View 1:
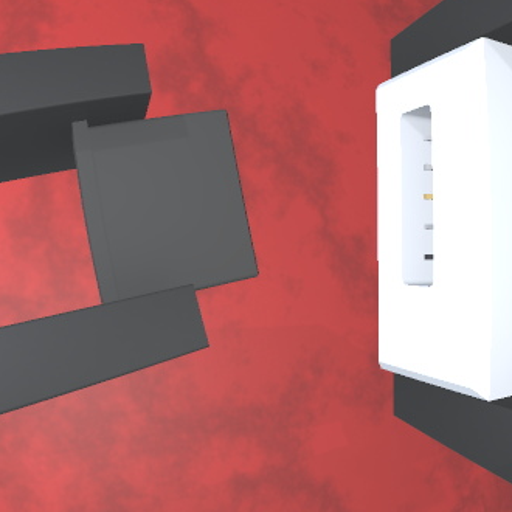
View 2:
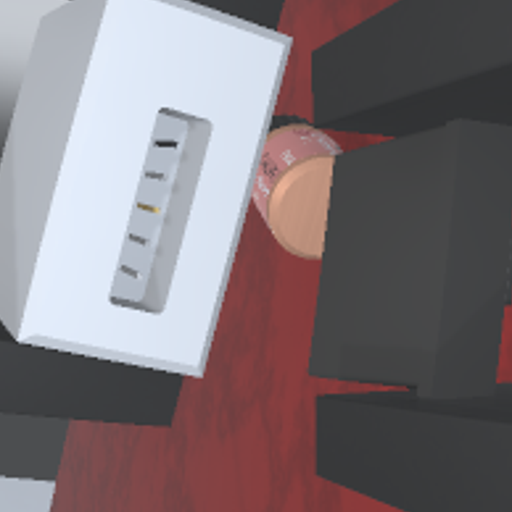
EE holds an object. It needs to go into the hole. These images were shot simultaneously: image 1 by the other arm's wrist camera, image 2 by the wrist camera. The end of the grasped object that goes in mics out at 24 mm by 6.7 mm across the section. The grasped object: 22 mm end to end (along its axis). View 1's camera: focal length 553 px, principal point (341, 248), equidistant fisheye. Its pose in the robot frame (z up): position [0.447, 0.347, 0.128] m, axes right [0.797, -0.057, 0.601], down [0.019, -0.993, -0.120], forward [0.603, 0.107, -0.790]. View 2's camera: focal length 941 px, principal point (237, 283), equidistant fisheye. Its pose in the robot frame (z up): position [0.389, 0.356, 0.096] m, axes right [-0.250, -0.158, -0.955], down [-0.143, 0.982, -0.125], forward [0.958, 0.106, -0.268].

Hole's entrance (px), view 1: (416, 195)
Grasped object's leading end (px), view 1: (236, 194)
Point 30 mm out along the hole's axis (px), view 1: (199, 184)
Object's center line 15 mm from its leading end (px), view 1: (133, 212)
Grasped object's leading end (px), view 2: (346, 268)
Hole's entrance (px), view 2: (160, 211)
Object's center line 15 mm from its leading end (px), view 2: (432, 261)
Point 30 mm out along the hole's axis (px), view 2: (265, 241)
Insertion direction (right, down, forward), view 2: [-0.39, -0.16, 0.91]
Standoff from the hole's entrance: 21.0 mm
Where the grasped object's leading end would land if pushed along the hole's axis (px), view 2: (264, 243)
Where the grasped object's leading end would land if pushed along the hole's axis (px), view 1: (362, 200)

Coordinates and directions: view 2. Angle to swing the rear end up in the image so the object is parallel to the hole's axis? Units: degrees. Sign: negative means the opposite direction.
-11

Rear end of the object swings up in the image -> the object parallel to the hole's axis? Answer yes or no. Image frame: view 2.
No

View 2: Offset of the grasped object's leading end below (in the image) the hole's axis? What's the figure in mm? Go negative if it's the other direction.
0.3

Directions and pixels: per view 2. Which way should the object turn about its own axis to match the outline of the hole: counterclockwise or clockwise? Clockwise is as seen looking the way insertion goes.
Clockwise

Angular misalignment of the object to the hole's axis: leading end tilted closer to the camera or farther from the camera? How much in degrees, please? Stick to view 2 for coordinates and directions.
0°

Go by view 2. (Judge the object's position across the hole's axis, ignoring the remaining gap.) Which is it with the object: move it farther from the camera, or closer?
Move it closer to the camera, 14.5 mm.

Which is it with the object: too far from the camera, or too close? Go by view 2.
Too far from the camera, 14.5 mm.

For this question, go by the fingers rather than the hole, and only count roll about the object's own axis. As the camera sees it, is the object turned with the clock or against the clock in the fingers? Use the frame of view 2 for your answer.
with

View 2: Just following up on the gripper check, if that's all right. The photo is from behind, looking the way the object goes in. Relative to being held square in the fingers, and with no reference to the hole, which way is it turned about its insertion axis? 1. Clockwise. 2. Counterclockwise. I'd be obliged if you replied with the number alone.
1
